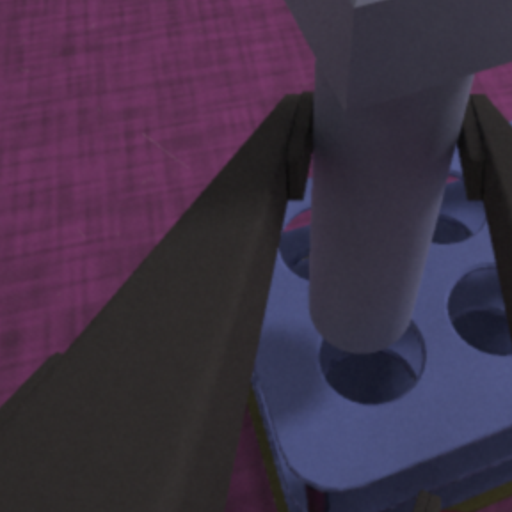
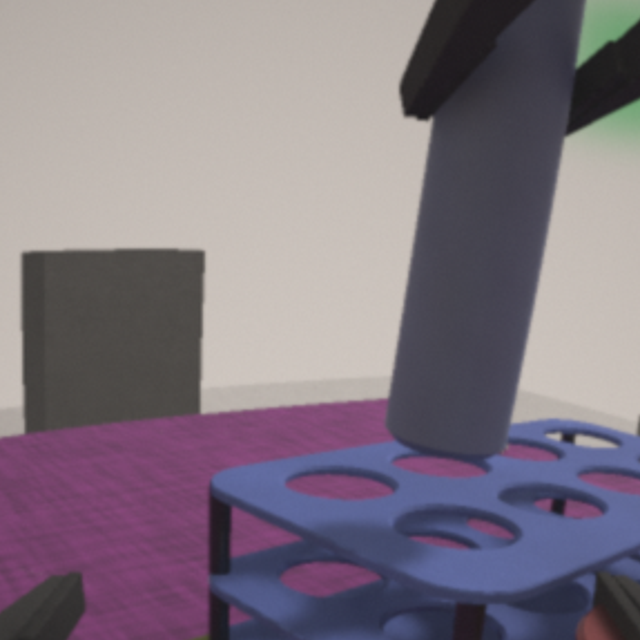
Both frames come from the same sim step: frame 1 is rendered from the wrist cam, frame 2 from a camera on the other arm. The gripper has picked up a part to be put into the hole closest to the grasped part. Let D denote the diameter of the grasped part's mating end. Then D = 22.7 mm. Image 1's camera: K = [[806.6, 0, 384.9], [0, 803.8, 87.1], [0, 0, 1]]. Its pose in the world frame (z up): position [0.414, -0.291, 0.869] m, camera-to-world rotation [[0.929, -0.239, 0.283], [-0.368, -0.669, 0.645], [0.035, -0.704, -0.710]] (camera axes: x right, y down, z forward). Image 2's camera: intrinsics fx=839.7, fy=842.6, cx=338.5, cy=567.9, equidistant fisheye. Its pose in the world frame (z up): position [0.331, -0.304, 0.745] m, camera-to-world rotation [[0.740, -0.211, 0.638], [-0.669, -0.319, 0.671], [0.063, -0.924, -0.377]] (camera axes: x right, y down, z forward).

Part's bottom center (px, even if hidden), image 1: [360, 306]
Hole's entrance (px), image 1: [370, 352]
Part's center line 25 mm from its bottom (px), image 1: [368, 251]
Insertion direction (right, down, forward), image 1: [-0.04, 0.70, 0.71]
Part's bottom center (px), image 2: [443, 443]
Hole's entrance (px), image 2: [455, 525]
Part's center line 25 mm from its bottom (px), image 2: [467, 310]
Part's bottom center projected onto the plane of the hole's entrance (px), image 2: [435, 520]
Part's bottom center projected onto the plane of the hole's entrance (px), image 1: [359, 339]
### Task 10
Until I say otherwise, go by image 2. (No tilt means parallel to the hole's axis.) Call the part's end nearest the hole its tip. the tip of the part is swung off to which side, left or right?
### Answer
left
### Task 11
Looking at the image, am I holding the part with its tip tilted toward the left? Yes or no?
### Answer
Yes
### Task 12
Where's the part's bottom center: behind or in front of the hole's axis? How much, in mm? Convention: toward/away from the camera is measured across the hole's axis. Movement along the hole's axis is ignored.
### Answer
1.4 mm behind
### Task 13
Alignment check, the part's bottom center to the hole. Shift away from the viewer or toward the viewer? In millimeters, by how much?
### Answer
1.4 mm toward
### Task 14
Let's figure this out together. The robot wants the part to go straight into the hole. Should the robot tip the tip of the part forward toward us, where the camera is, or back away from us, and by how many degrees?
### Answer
Forward toward us, 3 degrees.
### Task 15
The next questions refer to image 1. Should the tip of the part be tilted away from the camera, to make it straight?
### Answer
No
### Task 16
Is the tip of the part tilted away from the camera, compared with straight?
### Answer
Yes
